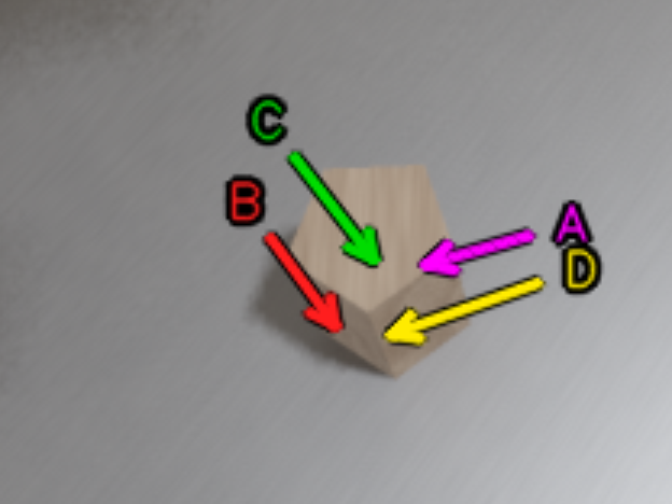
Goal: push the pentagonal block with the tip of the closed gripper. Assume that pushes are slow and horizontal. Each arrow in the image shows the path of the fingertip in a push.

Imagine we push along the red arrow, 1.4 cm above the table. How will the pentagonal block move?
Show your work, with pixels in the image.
The push goes from (270, 237) to (335, 325).
In the image, it goes mostly down.
The center of mass is at (385, 269). Projected to the push's height, it's at (390, 283).
The push's line passes left of the center of mass.
Pushing down, left of the center of mass, turns it counterclockwise.
Answer: It slides, and turns counterclockwise by about 35° (seen from above).
